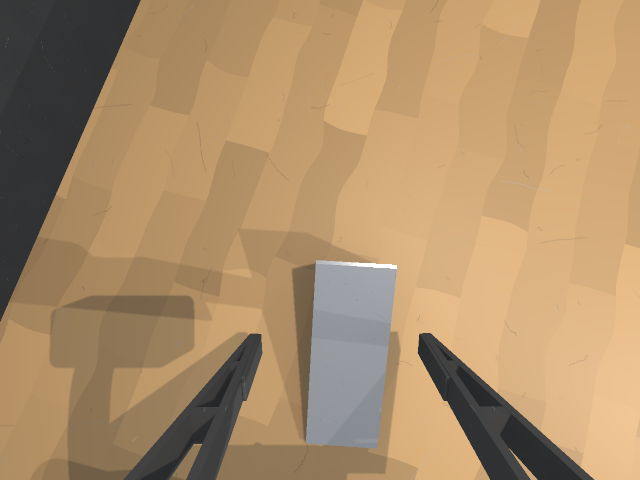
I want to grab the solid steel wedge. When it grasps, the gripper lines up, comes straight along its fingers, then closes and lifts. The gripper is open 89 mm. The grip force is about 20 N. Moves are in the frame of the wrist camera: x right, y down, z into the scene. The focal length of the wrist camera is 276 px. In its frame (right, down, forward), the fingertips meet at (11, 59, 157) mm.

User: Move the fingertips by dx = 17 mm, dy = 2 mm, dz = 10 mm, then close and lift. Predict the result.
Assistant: It's held firmly, and lifts cleanly.

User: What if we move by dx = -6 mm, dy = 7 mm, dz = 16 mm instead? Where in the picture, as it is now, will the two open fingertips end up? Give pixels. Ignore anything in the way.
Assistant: (257, 345) and (398, 345)

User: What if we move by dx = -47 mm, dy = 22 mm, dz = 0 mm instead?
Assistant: (179, 382) and (335, 381)
